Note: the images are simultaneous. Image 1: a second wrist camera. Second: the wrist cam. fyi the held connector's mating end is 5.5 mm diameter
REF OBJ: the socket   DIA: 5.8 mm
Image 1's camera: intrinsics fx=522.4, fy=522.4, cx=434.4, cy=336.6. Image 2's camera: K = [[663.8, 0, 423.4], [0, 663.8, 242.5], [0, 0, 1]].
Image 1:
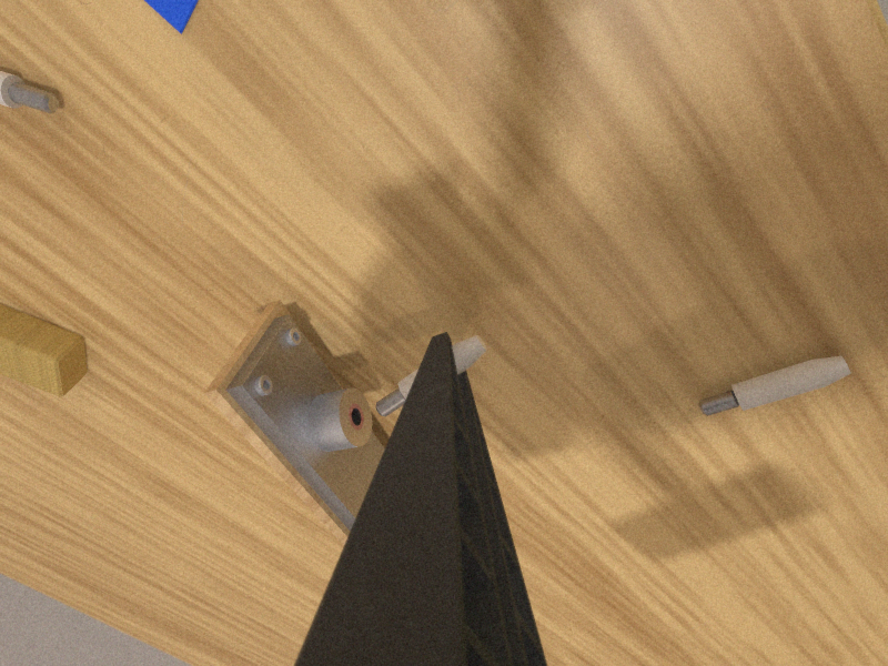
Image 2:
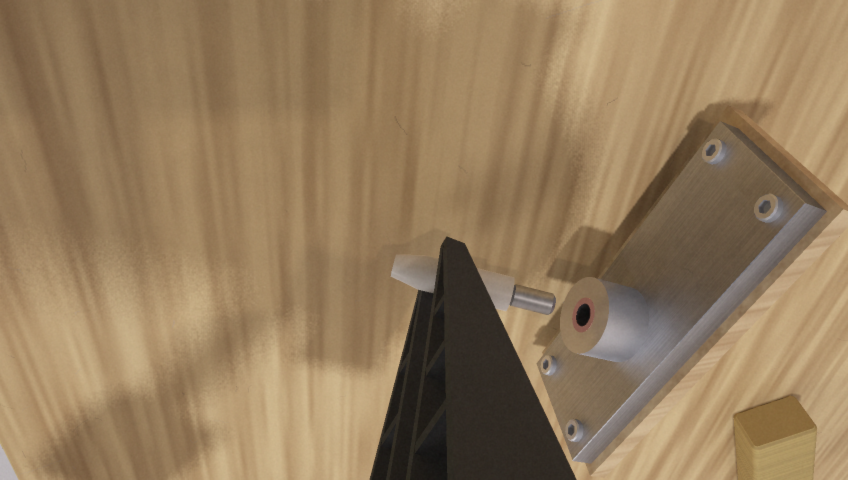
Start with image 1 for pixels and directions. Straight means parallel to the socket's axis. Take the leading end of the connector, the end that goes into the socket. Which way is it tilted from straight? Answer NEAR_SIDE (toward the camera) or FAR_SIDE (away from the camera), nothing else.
NEAR_SIDE
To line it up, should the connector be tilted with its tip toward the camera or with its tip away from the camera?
Tilt it 4.8° with its tip away from the camera.
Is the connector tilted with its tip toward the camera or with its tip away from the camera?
It's tilted 4.8° with its tip toward the camera.
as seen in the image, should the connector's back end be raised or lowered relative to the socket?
it should be lowered.
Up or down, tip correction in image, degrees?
Up 20.9°
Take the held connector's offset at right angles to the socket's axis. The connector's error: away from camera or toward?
Away from the camera.
